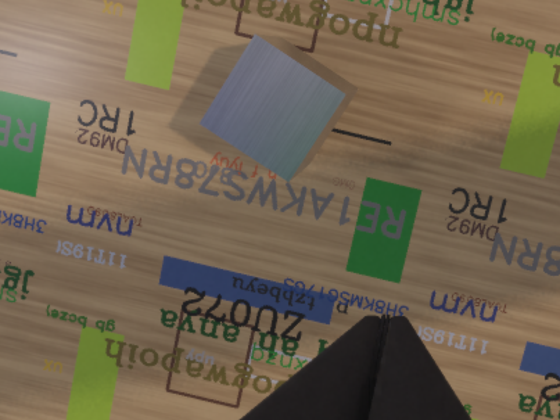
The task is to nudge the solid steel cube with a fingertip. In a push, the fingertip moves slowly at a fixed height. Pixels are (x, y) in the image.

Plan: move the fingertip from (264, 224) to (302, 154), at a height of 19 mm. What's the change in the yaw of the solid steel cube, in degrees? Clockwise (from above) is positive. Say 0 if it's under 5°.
-27
